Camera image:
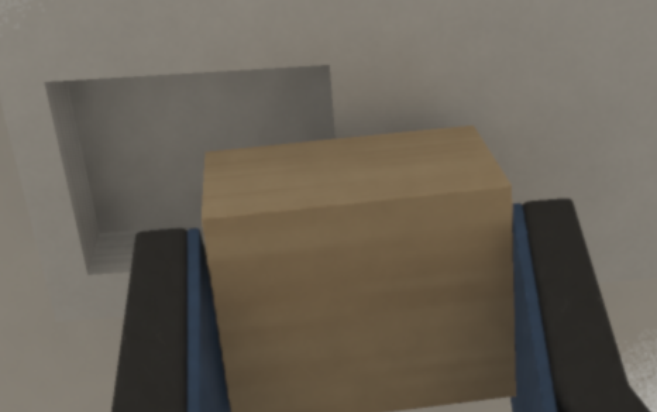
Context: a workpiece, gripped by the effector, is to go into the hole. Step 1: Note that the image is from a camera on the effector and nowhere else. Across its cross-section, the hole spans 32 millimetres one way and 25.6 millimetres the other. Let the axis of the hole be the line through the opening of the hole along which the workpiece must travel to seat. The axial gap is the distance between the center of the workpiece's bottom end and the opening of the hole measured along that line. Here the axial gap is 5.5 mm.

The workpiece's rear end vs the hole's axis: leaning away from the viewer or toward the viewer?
toward
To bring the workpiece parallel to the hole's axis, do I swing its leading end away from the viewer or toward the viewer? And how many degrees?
8° toward
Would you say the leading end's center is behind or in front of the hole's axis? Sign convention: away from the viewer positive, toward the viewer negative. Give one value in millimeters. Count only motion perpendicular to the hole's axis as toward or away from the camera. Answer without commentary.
4.5
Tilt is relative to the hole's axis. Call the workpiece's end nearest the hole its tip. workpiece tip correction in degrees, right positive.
3
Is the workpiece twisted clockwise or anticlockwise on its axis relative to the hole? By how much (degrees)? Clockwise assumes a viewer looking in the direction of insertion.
1° anticlockwise
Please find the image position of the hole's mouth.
(203, 174)
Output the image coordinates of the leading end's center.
(349, 236)
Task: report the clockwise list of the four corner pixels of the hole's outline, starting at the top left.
(44, 81), (329, 64), (344, 257), (87, 275)
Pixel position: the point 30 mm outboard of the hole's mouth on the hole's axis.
(182, 315)
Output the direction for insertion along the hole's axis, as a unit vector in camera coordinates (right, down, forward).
[-0.09, -0.56, 0.82]
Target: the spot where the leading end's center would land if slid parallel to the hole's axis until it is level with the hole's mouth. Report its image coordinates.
(348, 214)
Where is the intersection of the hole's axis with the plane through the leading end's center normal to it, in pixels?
(200, 196)
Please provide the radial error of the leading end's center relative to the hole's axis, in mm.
18.2
